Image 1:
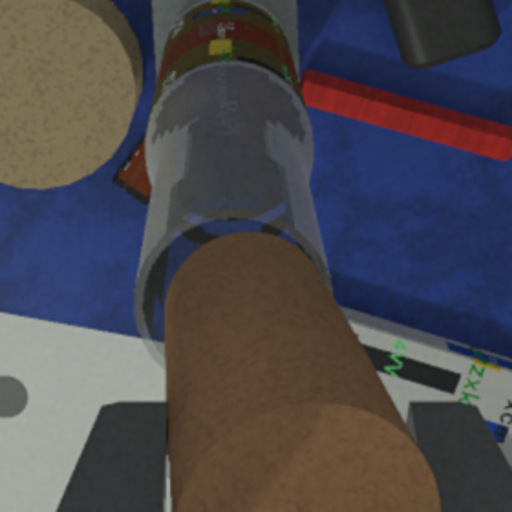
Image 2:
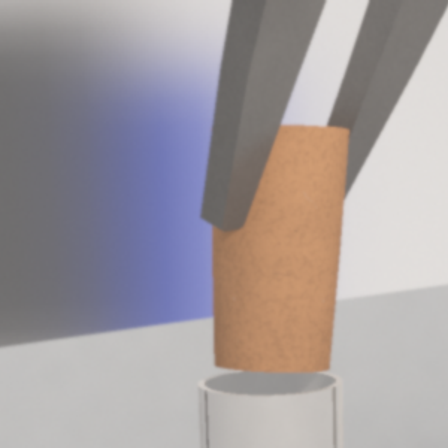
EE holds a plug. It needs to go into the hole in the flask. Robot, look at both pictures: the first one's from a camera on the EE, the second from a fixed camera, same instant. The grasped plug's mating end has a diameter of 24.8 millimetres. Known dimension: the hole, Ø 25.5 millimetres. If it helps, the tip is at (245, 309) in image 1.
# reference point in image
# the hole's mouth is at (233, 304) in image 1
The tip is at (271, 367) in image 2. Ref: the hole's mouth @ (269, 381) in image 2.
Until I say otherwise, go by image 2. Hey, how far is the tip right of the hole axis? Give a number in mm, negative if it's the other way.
0

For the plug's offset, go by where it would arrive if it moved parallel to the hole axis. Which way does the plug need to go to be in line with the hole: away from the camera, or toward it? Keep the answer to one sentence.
It needs to go toward the camera.

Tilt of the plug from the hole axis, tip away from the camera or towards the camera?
Towards

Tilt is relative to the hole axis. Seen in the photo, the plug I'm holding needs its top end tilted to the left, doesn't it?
Yes
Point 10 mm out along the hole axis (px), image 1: (234, 339)
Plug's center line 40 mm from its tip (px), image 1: (297, 491)
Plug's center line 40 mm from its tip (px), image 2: (279, 159)
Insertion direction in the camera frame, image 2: [0.04, 0.98, 0.20]
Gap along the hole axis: 3 mm
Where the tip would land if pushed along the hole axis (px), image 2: (272, 380)
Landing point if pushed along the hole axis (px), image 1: (245, 300)
